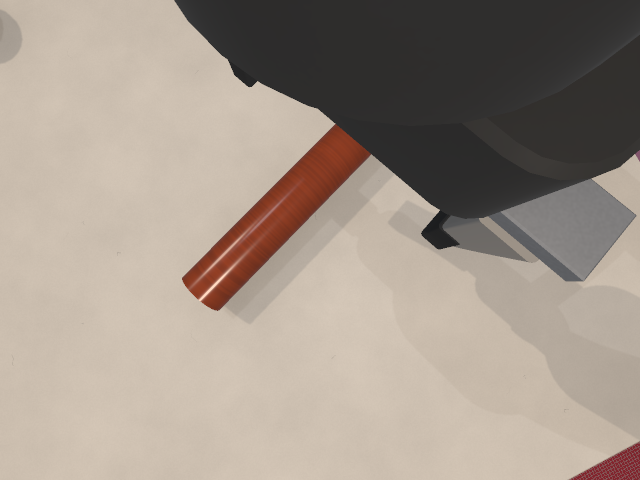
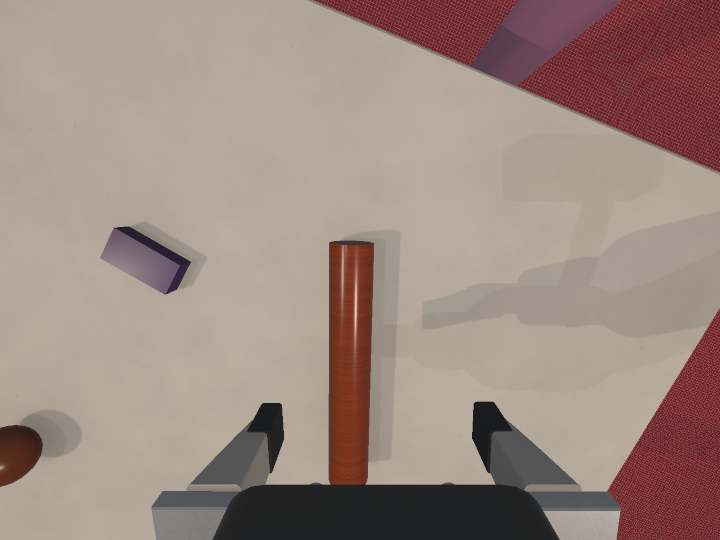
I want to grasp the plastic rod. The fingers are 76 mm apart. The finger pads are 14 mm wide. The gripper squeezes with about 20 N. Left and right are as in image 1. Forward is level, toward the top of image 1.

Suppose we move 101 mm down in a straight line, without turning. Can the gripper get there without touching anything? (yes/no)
no
